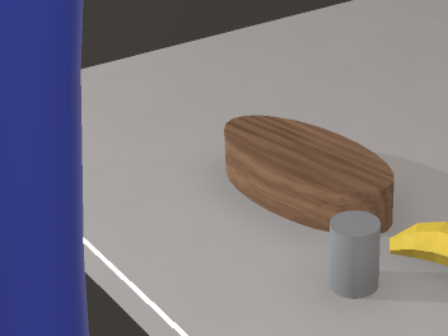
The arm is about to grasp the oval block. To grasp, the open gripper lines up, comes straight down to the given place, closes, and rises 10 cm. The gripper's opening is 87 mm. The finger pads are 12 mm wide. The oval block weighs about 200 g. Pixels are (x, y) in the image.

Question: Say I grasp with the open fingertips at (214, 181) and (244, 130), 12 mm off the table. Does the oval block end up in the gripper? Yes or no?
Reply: No
